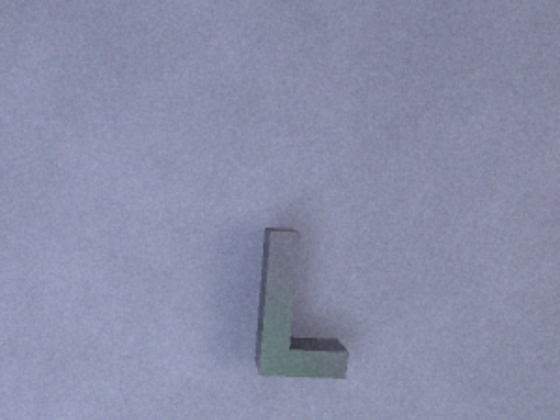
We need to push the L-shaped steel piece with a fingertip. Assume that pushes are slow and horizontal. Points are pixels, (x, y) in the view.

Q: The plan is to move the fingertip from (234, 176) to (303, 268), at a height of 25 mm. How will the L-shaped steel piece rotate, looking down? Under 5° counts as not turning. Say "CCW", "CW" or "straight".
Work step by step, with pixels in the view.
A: In the view, it goes mostly down.
The center of mass is at (287, 318). Projected to the push's height, it's at (289, 322).
The push's line passes right of the center of mass.
Pushing down, right of the center of mass, turns it clockwise.
Answer: CW
